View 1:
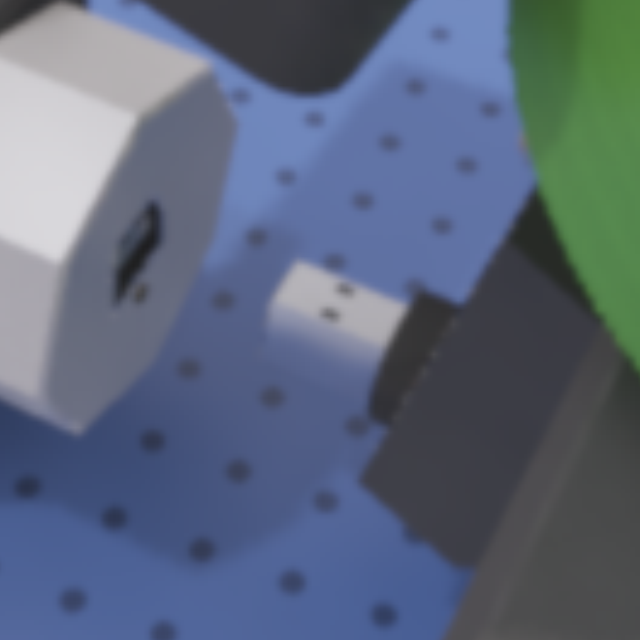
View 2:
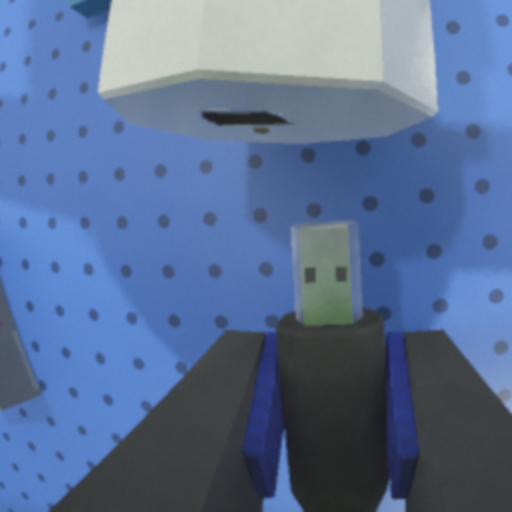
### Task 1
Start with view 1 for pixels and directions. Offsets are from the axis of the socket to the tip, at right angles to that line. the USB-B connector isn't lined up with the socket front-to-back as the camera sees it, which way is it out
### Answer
back, away from the camera

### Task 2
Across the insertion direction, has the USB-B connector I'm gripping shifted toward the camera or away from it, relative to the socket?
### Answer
It has shifted away from the camera.

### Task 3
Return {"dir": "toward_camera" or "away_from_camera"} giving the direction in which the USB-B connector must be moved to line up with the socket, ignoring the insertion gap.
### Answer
{"dir": "toward_camera"}

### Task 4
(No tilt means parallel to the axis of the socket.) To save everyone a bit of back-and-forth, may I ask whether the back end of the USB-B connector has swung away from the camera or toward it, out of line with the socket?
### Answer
Away

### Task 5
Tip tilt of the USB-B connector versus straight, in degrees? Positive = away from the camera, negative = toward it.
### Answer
-3°
